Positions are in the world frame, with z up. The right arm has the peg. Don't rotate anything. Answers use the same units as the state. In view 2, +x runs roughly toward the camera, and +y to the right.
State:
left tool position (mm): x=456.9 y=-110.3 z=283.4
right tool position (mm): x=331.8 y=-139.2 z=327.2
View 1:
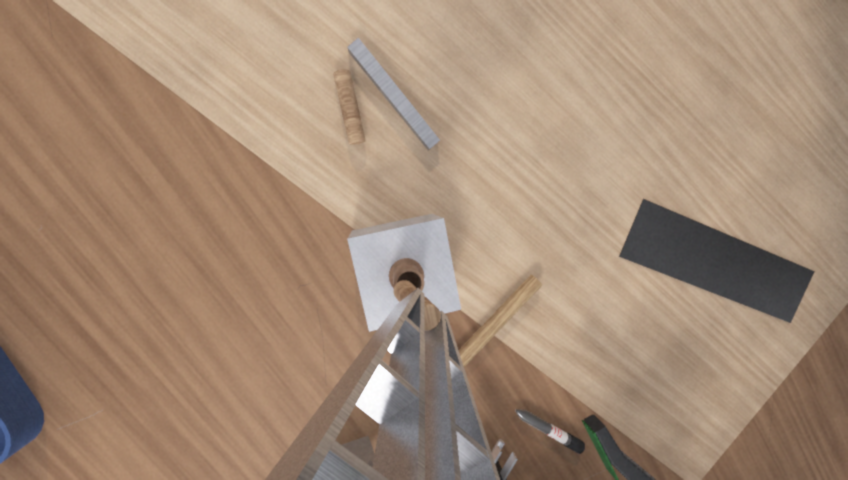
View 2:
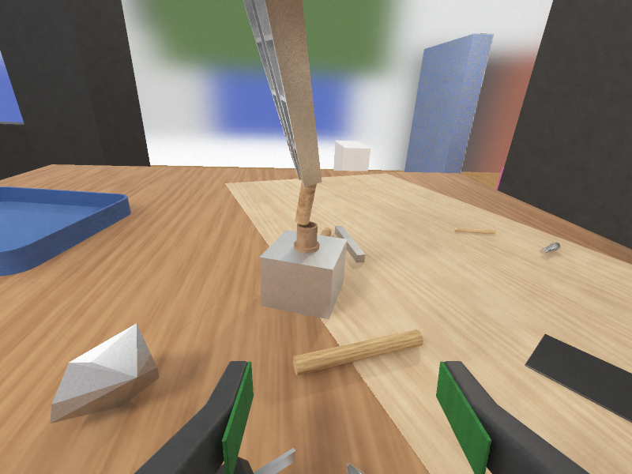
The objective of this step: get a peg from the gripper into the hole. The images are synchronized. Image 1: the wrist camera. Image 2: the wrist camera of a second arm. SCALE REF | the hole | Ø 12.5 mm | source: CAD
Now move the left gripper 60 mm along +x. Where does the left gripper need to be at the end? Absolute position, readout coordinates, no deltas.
x=516.9 y=-110.3 z=283.4
